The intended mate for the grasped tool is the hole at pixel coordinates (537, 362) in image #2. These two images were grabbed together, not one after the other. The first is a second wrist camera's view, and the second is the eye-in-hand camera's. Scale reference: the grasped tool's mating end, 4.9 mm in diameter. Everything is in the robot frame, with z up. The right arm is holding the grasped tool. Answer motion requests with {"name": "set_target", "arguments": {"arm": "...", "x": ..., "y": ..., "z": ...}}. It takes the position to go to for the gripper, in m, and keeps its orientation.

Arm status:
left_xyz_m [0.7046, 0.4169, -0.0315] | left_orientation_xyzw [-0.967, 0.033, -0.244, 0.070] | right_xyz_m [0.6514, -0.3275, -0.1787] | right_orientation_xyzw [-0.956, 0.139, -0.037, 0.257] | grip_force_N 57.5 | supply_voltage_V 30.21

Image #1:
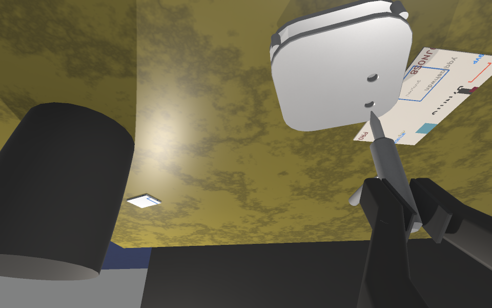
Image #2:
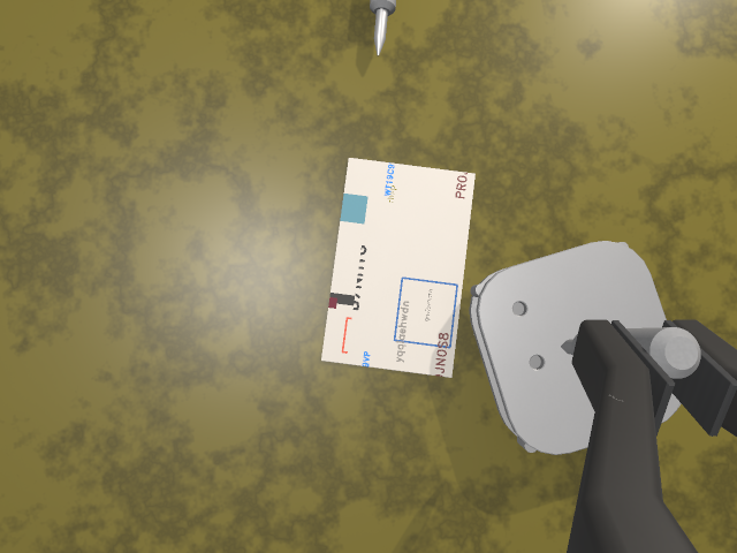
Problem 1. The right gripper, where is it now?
[0.6514, -0.3275, -0.1787]
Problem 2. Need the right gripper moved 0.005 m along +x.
{"name": "set_target", "arguments": {"arm": "right", "x": 0.6564, "y": -0.3275, "z": -0.1787}}
